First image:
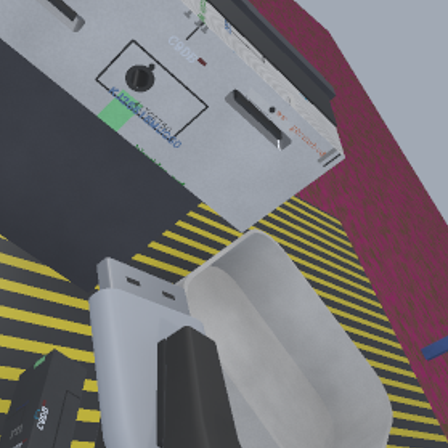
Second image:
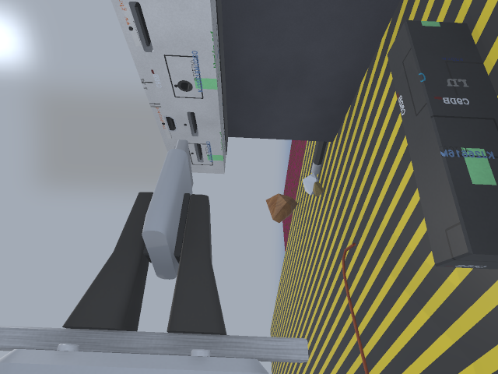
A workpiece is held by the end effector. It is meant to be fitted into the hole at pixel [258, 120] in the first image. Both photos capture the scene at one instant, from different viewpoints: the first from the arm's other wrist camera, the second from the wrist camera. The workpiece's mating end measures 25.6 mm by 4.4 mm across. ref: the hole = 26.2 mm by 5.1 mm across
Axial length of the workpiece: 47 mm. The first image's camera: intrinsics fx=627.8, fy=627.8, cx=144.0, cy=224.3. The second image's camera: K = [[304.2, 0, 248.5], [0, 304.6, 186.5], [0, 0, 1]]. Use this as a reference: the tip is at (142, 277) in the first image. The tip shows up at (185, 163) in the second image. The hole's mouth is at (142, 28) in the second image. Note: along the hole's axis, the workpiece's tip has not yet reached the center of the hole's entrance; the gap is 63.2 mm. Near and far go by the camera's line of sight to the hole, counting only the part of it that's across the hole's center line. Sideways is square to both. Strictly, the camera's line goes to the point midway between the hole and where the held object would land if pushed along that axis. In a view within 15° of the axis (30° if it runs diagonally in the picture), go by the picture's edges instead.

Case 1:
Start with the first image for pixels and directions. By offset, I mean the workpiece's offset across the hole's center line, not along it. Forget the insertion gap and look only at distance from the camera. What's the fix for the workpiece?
Move it toward the camera.
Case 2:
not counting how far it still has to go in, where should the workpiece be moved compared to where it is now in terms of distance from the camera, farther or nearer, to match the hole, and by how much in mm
nearer, 7 mm
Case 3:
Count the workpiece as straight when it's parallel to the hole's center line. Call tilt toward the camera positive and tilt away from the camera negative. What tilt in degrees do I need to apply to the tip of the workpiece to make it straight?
-12°
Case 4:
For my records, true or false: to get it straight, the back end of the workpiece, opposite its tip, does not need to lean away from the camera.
True
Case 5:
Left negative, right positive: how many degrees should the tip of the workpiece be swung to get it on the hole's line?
12°
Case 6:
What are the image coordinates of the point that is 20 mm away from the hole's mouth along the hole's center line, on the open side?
(263, 156)
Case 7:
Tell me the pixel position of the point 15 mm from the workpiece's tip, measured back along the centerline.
(151, 332)
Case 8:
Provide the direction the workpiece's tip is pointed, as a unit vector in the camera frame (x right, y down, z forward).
[-0.15, -0.76, 0.64]
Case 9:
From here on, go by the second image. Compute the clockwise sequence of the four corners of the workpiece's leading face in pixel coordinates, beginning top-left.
(177, 139), (187, 139), (193, 184), (184, 183)
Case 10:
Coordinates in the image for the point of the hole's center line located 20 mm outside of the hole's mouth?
(133, 58)
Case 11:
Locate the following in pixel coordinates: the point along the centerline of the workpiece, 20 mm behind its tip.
(176, 197)
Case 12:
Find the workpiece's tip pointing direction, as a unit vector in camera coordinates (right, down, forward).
[0.03, -0.71, 0.70]
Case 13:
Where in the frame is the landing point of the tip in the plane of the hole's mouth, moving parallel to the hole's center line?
(201, 61)
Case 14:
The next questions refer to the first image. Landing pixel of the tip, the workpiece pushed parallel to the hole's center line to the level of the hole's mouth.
(159, 140)
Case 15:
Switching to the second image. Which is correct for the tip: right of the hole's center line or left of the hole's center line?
Right
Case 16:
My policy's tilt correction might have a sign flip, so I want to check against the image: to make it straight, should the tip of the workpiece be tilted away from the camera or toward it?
The tip should be tilted toward the camera.
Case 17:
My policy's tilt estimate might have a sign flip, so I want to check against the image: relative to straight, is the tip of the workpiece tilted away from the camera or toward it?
The tip is tilted away from the camera.
